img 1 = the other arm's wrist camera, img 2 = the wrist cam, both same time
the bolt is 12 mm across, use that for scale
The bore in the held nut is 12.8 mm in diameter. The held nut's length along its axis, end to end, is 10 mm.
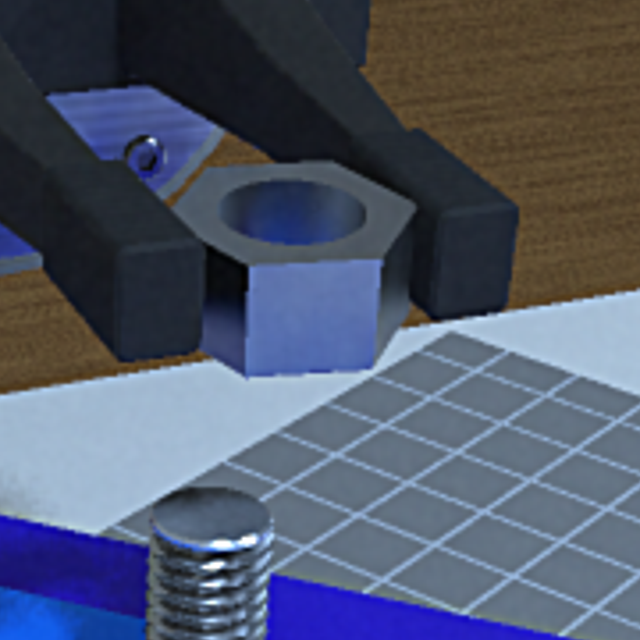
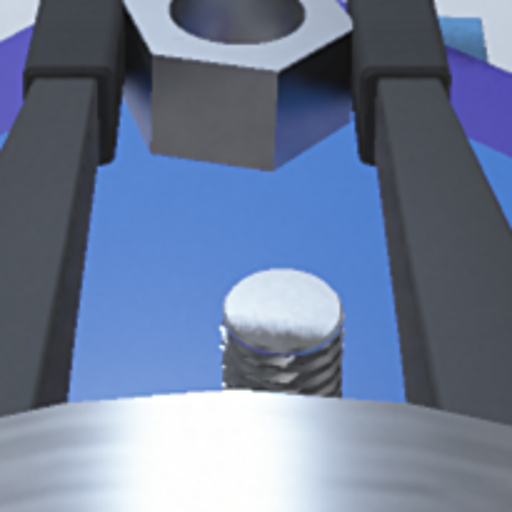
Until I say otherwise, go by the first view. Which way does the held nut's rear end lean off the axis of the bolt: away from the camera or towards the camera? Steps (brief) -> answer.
If it were straight, the held nut would be seen about 66° from end-on
It's seen about 63° from end-on
Its rear end leans 66 - 63 = 3° towards the camera, so its bottom points away from the camera
=> towards
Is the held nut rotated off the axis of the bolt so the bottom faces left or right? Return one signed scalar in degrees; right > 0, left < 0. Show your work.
Bottom at [286, 322]
10 mm back along its center line: [291, 213]
If it were straight, that would be at [293, 211]
The difference has a component of 1.9 px left
At about 11.8 px/mm, that's 1.9 / 11.8 = 0.2 mm
Its rear end leans asin(0.2 / 10) = 1° that way, so its bottom points right
=> 1
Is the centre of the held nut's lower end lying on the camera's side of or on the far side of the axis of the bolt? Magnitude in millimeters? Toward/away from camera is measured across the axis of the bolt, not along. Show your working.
The first view: bottom at [286, 322], bolt at [211, 514]
The second view: bottom at [233, 108], bolt at [283, 307]
Let g be the gap along the axis, d the offset away from the first view's camera, and s the offset to the right in the first view
s ≈ 5.7 mm
In the first view it looks 16.8 mm out along the axis: 0.88 g + 0.48 d - 0.01 s = 16.8
In the second view it looks 17.2 mm out along the axis: 0.77 g - 0.59 d + 0.24 s = 17.2
Solving: g = 19.7 mm, d = -1.1 mm
=> camera's side, 1.1 mm
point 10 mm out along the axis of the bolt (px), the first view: [216, 415]
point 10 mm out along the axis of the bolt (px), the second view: [283, 219]
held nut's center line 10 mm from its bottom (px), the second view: [237, 12]
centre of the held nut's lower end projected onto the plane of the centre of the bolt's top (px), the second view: [233, 283]
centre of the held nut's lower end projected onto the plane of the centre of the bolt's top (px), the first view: [272, 523]
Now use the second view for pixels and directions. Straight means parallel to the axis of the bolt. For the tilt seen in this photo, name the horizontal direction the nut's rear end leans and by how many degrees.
Right, 2°
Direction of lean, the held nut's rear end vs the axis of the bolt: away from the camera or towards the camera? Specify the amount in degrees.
away, 2°
